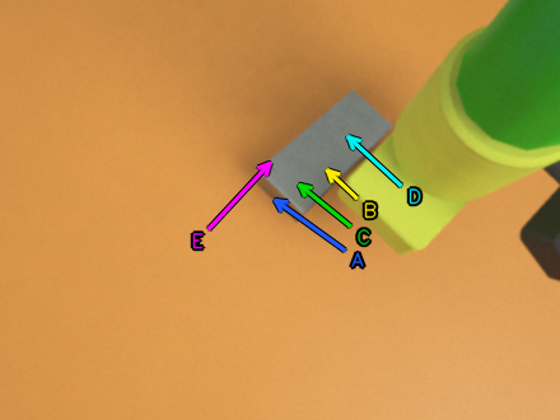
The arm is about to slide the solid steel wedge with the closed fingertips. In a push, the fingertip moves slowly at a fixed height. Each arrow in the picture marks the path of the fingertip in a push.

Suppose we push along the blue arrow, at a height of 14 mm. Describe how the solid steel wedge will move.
It slides, and turns clockwise by about 25° (seen from above).
